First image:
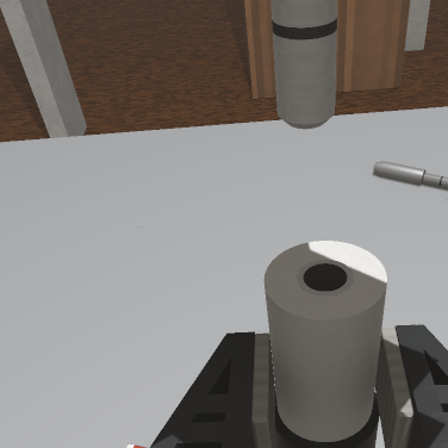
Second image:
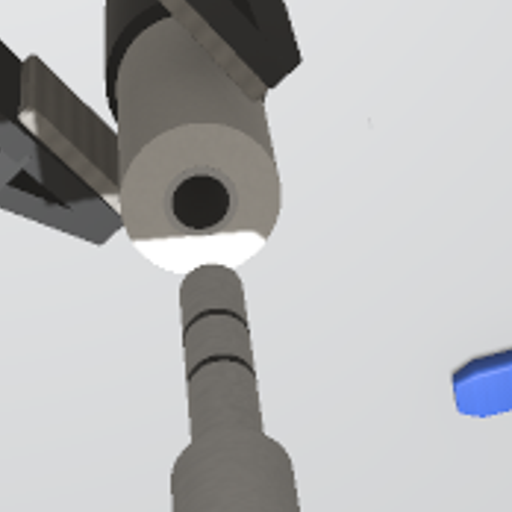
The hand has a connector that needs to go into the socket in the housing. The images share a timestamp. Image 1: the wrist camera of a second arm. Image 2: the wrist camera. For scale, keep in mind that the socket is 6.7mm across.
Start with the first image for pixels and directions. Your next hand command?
Move the connector 2.2 mm right and 3.4 mm farther from the camera. Then slide it straight in.
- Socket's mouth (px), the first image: (325, 277)
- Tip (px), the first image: (306, 120)
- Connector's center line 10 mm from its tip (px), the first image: (304, 17)
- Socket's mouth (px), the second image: (200, 202)
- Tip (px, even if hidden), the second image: (210, 287)
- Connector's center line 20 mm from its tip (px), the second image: (224, 407)
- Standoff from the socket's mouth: 25.3 mm
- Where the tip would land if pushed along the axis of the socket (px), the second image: (196, 168)
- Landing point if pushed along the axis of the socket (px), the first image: (310, 292)
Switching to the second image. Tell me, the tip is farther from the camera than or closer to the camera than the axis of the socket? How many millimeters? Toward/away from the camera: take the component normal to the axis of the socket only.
4.1 mm closer
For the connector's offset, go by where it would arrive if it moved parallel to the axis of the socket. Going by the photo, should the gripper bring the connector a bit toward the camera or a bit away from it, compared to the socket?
A bit away from the camera, 4.1 mm.
